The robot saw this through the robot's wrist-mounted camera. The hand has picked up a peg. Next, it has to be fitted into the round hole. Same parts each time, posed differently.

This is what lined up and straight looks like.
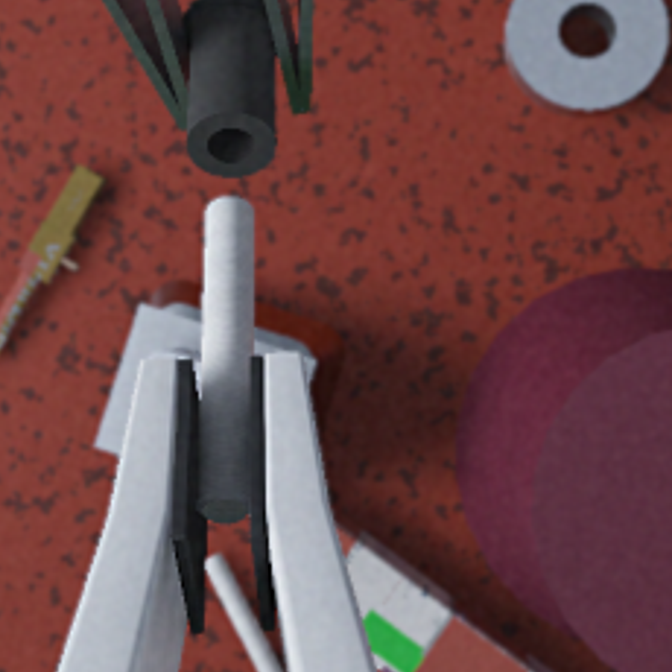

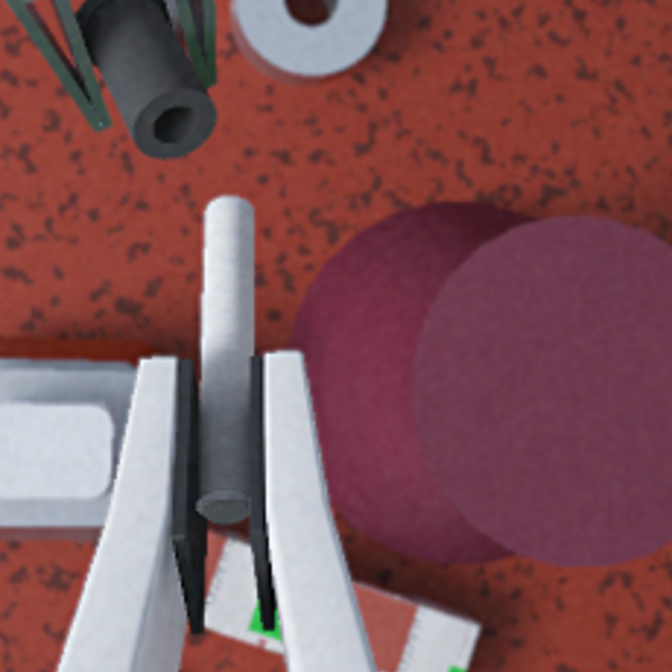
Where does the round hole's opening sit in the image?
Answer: (175, 125)

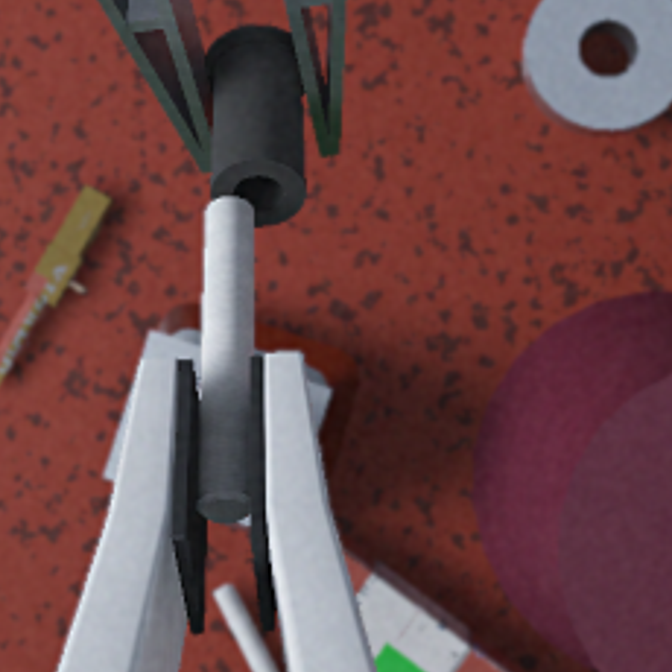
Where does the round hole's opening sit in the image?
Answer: (258, 194)

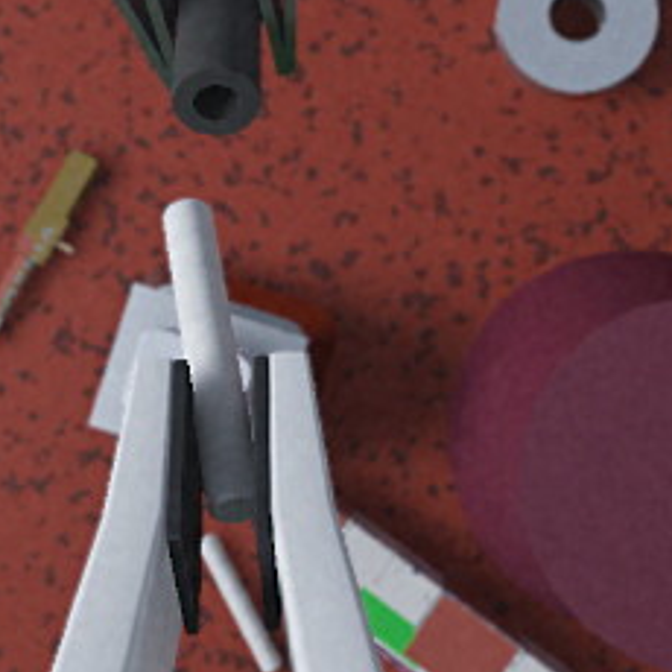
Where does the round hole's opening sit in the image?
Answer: (216, 103)

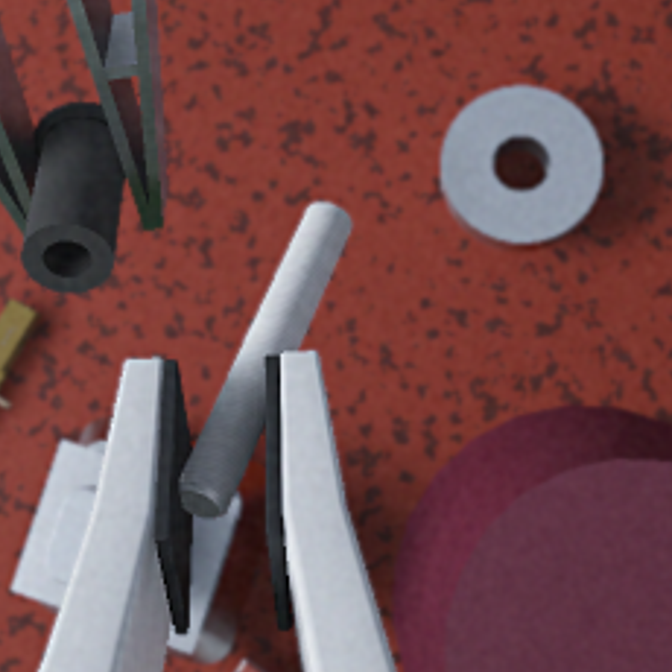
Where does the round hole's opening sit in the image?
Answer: (67, 259)

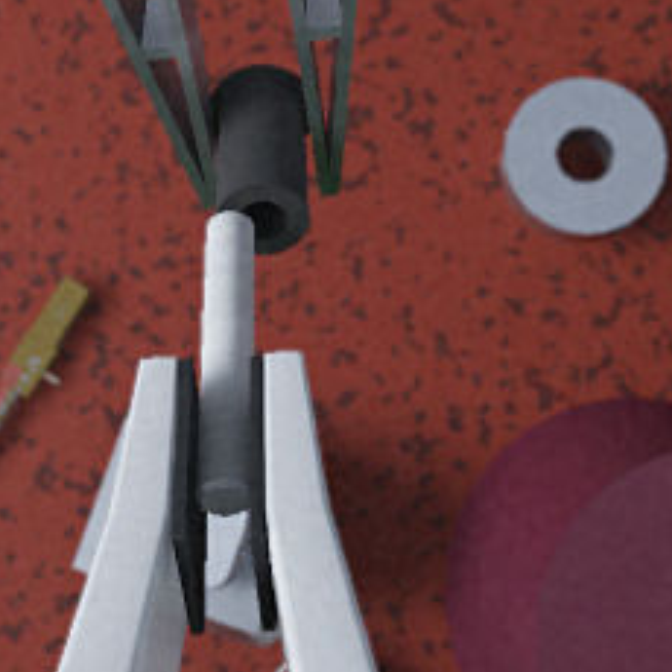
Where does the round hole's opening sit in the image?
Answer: (262, 220)

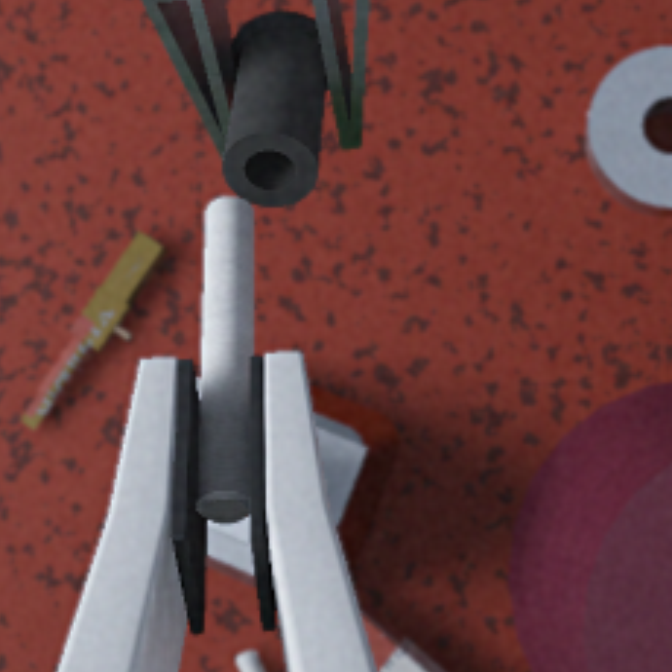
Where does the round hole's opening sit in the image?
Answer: (270, 170)

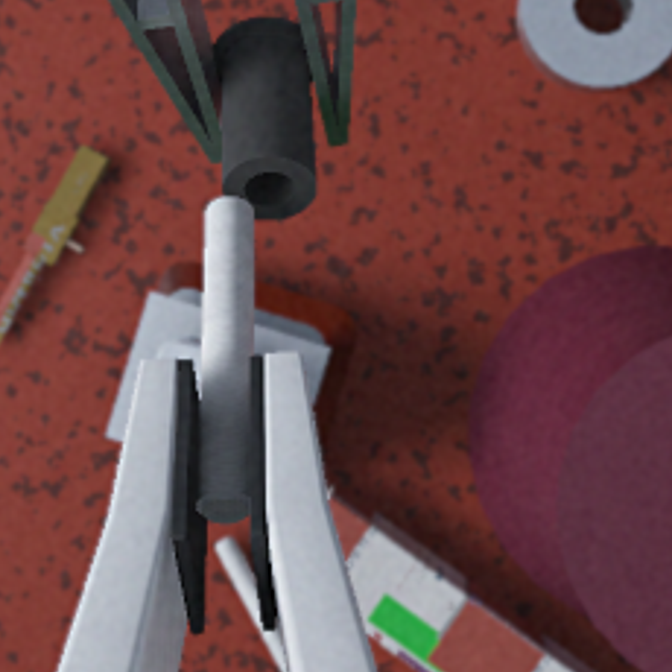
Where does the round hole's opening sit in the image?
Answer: (269, 189)
